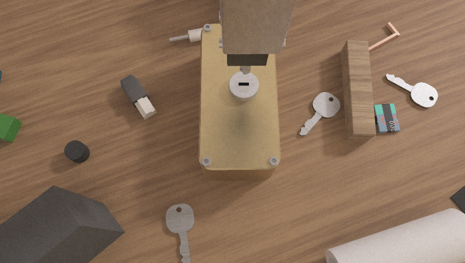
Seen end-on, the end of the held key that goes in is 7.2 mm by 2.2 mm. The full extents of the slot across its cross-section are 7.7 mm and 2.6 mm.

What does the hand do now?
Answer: It's lined up and straight, so guide it straight in.

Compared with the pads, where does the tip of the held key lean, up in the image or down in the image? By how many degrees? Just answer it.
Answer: up, 0.3 degrees

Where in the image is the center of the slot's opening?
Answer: [243, 84]

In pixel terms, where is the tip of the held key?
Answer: [244, 73]

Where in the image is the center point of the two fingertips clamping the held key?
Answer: [246, 51]

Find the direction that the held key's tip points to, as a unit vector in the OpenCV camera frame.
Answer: [-0.01, 0.31, 0.95]

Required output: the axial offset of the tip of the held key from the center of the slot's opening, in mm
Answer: 17.3 mm

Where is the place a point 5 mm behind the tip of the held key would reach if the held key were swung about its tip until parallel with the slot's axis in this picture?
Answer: [245, 69]

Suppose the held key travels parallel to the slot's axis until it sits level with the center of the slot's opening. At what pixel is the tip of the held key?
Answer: [243, 84]

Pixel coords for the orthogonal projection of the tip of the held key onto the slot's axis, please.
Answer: [244, 73]

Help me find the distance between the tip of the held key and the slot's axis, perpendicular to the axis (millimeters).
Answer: 0.0 mm
